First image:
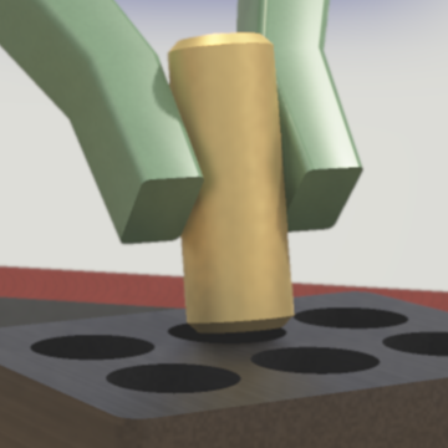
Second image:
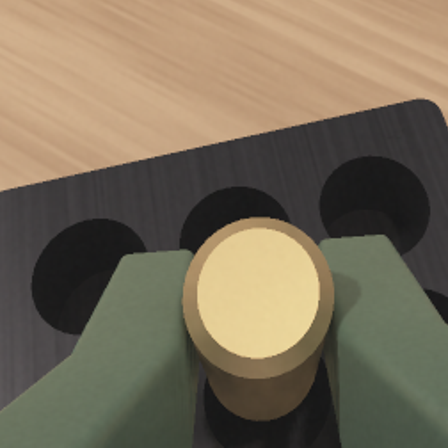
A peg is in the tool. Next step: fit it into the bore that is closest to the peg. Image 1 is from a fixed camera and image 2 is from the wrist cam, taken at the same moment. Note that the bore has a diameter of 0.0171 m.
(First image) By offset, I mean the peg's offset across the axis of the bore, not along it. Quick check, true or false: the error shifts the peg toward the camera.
True
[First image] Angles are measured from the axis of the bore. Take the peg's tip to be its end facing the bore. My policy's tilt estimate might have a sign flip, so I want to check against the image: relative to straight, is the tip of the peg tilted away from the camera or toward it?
The tip is tilted toward the camera.
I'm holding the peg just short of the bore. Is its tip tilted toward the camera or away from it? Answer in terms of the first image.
Toward the camera.
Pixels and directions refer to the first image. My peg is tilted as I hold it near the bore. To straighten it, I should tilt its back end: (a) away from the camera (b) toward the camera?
b
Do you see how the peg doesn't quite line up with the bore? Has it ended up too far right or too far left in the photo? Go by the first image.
It's ended up too far right.
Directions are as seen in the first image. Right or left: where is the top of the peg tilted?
left
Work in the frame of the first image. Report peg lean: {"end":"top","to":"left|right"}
{"end":"top","to":"left"}
